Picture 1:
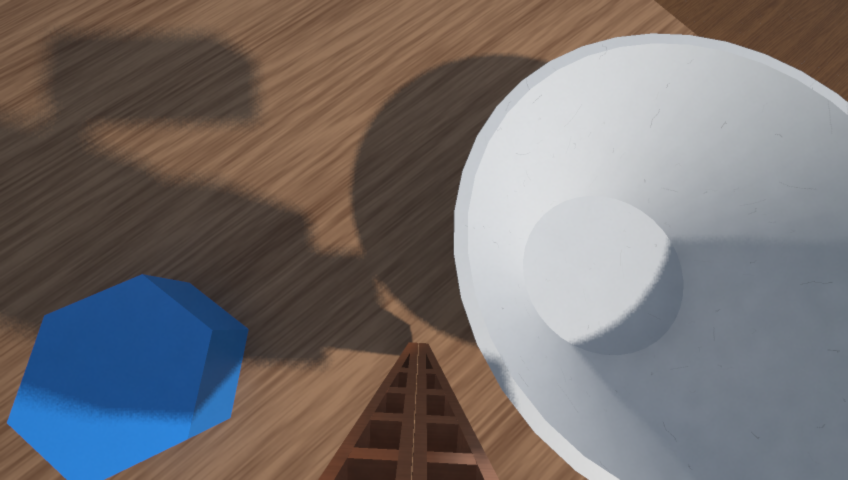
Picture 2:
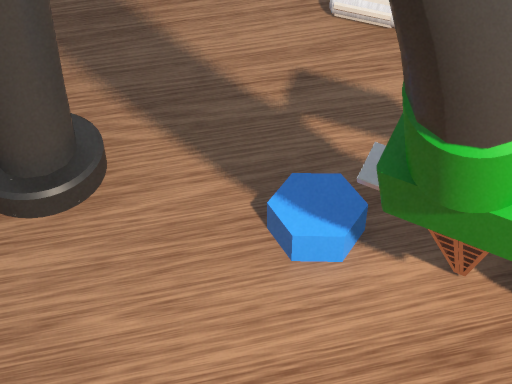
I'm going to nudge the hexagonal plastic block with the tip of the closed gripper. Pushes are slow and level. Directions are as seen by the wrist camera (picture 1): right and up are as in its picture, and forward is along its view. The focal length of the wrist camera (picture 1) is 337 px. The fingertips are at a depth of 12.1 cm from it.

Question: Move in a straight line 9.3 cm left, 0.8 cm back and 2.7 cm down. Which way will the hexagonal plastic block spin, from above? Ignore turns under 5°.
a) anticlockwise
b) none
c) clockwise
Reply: c

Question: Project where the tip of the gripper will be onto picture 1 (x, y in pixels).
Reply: (138, 443)

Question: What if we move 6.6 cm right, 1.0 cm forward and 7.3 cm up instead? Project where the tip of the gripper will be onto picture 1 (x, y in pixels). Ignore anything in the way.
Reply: (587, 159)

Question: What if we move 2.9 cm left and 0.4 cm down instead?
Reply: (337, 368)
